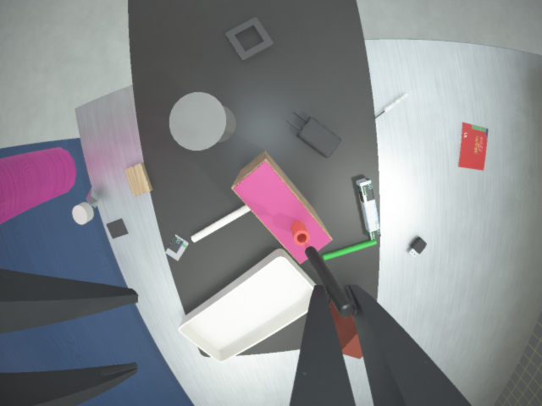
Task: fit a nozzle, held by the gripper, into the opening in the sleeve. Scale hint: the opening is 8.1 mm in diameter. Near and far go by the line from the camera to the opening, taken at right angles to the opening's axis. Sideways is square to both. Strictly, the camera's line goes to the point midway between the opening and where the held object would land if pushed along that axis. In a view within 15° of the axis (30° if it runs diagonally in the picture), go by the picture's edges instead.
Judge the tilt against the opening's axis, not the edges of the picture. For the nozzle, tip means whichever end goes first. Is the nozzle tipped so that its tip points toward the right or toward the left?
Its tip points toward the left.
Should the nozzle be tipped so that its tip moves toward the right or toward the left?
Its tip should move toward the right.
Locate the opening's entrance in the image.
x=301, y=238
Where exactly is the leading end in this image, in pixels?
x=304, y=242
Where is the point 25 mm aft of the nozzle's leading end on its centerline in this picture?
x=313, y=256
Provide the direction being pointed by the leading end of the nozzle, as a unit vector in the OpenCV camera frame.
[-0.13, -0.26, 0.96]
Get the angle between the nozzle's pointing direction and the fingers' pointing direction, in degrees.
11
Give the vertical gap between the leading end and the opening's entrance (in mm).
9
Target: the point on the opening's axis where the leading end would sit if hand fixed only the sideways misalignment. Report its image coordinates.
x=303, y=242
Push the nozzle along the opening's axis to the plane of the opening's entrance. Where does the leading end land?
x=303, y=237
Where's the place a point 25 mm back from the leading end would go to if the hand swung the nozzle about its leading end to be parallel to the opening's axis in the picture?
x=309, y=256
